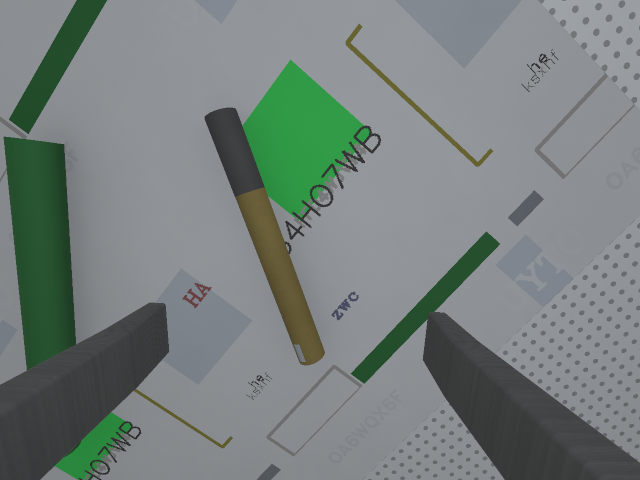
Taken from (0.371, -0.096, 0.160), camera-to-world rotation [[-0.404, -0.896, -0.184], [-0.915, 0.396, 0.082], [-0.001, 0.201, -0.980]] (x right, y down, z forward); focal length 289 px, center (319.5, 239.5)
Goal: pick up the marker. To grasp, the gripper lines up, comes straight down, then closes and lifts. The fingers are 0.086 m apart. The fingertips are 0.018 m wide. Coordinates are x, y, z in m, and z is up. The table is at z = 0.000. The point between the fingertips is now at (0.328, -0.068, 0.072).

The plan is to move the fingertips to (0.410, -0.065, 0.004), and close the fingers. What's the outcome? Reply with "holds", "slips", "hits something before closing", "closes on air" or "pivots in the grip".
holds

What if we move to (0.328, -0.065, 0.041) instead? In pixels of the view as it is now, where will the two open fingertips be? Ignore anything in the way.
(198, 295) and (393, 302)

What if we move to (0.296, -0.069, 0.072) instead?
(215, 404) and (458, 411)

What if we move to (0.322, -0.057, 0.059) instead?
(166, 336) and (390, 343)
